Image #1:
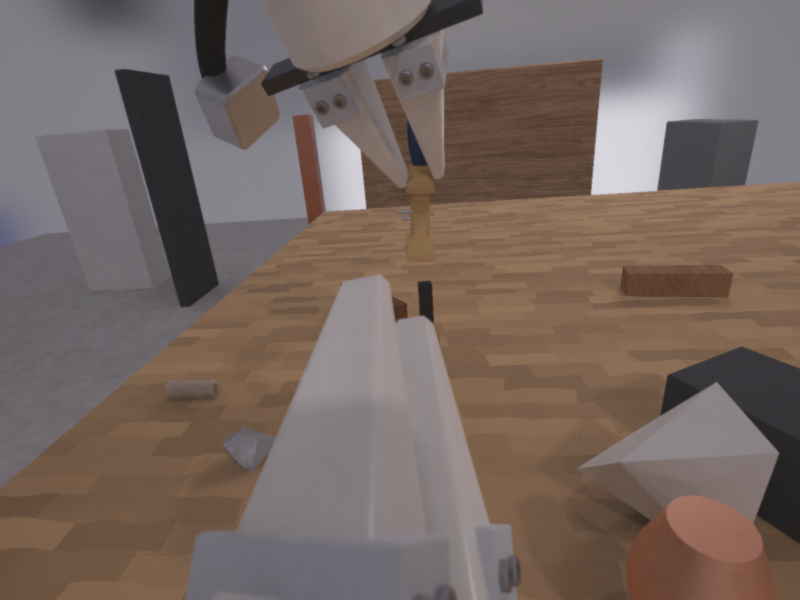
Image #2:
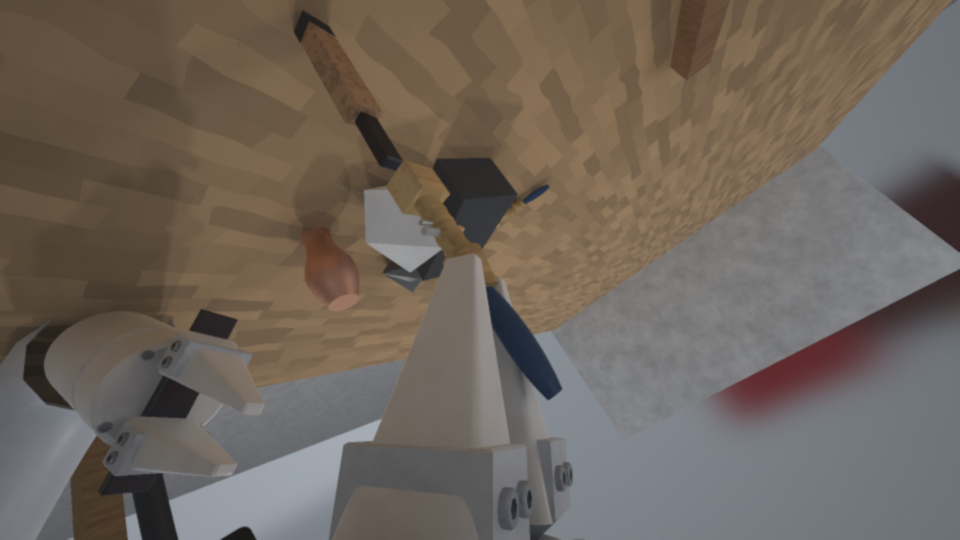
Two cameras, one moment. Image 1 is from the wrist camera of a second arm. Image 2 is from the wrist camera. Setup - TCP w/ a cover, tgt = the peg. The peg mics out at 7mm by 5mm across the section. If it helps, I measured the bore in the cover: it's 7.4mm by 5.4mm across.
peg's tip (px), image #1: (424, 282)
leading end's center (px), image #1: (419, 258)
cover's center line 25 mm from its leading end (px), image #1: (420, 210)
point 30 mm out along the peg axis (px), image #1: (421, 224)
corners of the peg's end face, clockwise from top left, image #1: (418, 281), (429, 280), (430, 282), (419, 283)
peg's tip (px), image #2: (392, 164)
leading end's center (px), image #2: (409, 177)
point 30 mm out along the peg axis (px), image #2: (430, 228)
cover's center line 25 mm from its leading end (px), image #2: (447, 234)
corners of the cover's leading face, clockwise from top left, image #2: (404, 159), (433, 168), (414, 193), (384, 186)
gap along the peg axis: 11.4 mm
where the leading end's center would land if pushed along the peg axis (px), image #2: (395, 154)
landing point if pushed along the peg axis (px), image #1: (421, 279)

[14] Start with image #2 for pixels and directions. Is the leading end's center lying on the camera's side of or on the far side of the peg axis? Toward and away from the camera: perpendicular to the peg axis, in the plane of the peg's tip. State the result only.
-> camera's side

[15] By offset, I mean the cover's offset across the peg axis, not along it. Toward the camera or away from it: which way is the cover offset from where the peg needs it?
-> Toward

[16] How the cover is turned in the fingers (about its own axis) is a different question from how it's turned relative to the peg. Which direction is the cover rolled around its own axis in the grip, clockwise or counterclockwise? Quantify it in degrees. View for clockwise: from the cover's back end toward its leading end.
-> 19.9 deg counterclockwise

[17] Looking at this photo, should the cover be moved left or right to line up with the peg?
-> It should be moved left.

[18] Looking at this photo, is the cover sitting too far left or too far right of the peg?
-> It's sitting too far right.

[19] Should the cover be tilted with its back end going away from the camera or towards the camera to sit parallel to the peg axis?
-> towards

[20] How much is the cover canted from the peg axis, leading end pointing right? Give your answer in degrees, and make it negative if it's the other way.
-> -2.2

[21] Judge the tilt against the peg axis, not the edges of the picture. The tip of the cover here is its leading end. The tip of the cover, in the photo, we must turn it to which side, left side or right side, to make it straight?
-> right

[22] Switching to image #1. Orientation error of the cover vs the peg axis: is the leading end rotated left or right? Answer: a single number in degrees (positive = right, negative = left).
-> -3.7

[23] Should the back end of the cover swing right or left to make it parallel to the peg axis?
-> left
